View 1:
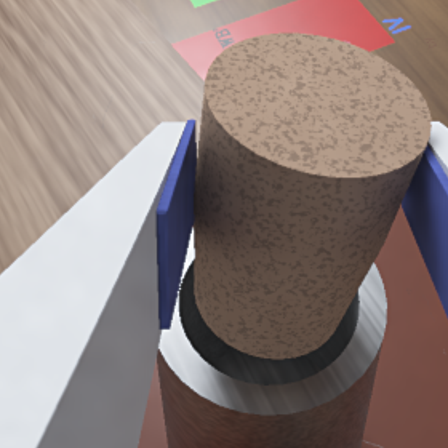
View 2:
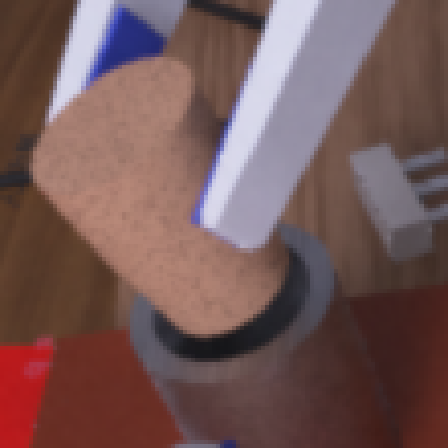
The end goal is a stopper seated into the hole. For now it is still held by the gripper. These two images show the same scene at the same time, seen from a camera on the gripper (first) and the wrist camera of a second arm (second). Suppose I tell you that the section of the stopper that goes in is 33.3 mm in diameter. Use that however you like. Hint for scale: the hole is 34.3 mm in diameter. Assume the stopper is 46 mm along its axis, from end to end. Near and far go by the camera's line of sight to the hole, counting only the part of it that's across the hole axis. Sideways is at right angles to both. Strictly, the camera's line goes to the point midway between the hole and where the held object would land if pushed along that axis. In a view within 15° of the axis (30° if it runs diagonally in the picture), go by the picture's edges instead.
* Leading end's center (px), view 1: (268, 291)
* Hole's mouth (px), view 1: (269, 297)
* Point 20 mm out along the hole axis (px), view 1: (271, 230)
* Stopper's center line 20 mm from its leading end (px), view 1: (288, 215)
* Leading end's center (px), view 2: (228, 281)
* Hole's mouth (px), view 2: (230, 298)
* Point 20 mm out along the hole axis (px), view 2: (197, 229)
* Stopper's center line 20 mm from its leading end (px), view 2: (179, 216)
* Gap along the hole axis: 4 mm
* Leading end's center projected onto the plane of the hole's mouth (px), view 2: (234, 293)
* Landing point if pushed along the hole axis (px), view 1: (268, 303)

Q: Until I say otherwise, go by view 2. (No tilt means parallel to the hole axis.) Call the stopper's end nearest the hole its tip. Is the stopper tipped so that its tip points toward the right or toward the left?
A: Its tip points toward the right.

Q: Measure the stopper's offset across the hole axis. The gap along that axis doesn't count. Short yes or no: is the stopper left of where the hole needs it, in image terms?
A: No

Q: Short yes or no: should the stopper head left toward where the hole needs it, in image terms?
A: Yes

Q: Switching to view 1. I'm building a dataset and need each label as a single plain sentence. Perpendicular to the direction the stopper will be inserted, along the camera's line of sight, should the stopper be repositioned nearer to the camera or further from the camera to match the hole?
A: It should be repositioned further from the camera.

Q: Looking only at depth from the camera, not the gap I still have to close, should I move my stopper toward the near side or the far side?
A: Toward the far side.
